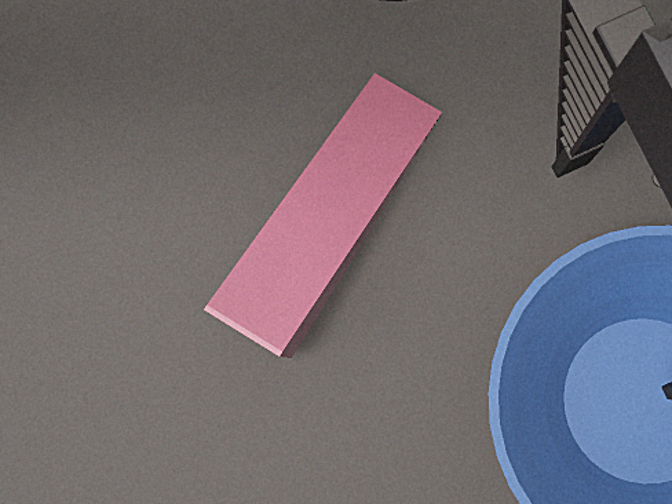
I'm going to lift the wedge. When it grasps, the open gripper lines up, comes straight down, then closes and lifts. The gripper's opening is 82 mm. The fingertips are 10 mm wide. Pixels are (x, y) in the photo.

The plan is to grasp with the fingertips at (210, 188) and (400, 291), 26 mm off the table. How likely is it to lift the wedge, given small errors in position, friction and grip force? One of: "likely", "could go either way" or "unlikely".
could go either way
